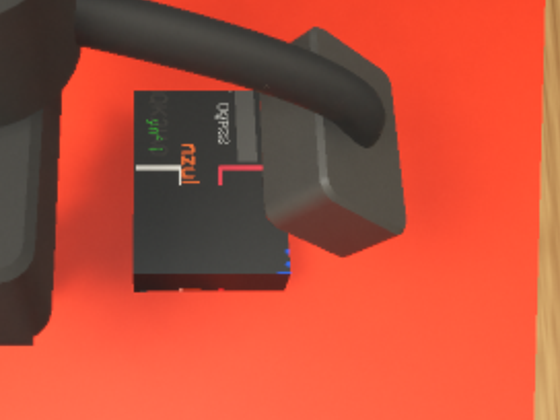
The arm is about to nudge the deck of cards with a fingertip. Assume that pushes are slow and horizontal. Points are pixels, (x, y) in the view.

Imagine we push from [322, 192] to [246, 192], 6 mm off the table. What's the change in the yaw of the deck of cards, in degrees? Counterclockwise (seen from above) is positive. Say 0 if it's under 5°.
0
